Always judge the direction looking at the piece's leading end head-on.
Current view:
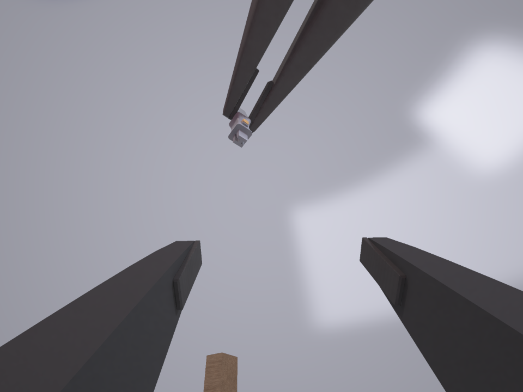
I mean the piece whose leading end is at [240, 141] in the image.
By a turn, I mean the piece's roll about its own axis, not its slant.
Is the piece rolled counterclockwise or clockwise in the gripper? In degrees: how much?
0 deg
